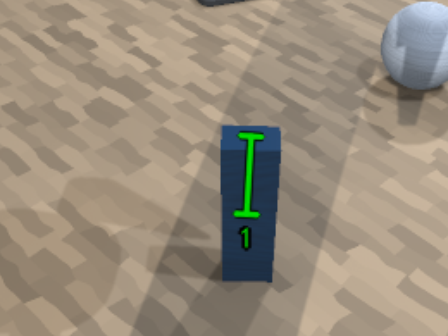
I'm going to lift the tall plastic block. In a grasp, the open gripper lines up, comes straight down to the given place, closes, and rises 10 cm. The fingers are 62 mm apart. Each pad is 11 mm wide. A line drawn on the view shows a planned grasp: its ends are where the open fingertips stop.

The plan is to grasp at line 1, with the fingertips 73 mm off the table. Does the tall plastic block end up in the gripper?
Yes.
